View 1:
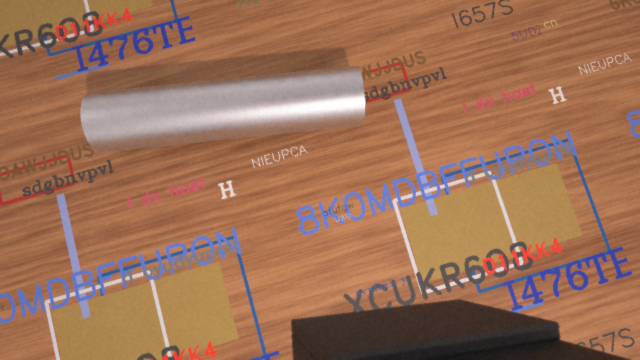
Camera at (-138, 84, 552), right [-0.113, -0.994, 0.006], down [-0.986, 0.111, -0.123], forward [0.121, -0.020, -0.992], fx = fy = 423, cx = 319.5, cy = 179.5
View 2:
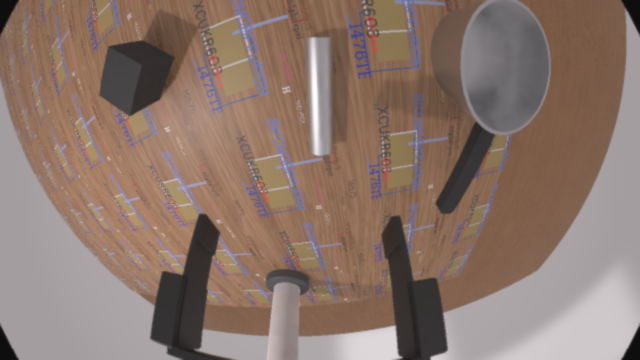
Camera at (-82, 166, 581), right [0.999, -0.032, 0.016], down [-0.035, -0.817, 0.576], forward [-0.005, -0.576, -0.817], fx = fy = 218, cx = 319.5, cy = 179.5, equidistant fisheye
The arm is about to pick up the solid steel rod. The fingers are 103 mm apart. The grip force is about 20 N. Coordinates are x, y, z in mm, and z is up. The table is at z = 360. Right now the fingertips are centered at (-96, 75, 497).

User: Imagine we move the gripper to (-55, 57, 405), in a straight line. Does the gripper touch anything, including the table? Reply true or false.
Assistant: false

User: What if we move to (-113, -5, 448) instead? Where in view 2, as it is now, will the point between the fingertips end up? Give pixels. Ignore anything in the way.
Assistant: (292, 244)

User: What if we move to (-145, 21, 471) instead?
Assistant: (249, 246)

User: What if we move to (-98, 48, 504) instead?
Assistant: (298, 262)

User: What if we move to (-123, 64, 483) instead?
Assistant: (261, 221)
